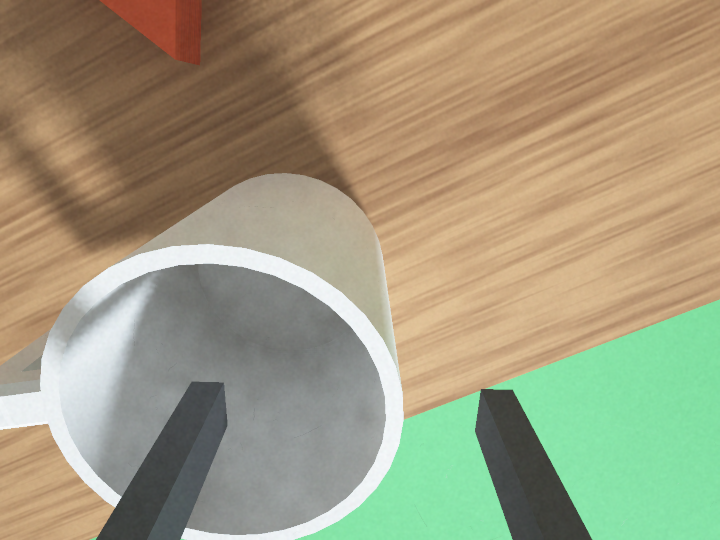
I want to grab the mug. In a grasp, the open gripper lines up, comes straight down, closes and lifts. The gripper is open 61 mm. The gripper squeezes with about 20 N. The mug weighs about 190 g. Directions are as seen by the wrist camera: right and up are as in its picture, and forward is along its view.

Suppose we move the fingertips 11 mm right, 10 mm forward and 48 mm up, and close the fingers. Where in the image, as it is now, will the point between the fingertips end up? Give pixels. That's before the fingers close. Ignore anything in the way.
(394, 212)

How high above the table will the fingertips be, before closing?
41 mm

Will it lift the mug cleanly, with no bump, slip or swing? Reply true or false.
false

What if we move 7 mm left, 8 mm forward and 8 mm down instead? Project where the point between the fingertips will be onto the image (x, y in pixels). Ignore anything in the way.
(325, 429)

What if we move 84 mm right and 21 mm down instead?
(696, 490)

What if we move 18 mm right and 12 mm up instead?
(424, 354)
